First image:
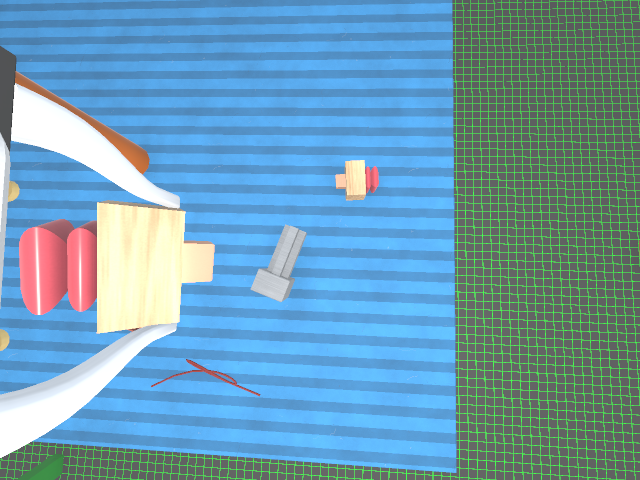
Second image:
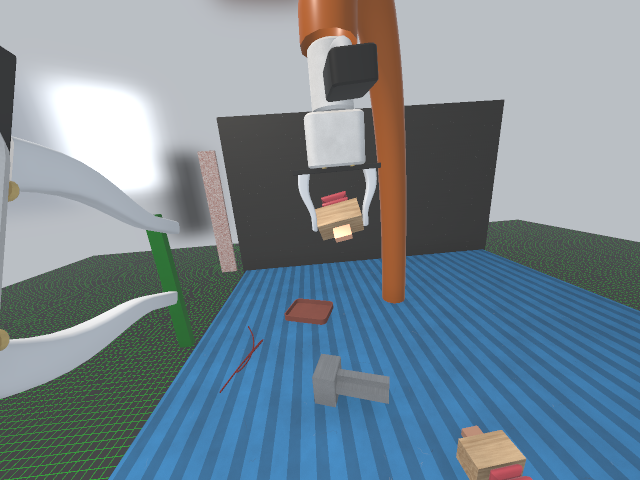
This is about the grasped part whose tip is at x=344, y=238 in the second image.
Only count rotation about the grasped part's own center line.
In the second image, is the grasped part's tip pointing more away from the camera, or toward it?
Toward

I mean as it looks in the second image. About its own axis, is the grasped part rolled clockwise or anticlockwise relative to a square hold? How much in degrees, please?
14 deg anticlockwise

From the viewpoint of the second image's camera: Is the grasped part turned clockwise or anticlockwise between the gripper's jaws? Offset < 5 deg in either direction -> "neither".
Anticlockwise

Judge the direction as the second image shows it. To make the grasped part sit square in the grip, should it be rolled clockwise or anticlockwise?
Clockwise

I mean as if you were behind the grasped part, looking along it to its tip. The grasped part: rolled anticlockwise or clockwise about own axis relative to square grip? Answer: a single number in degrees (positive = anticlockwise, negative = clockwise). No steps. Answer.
-14
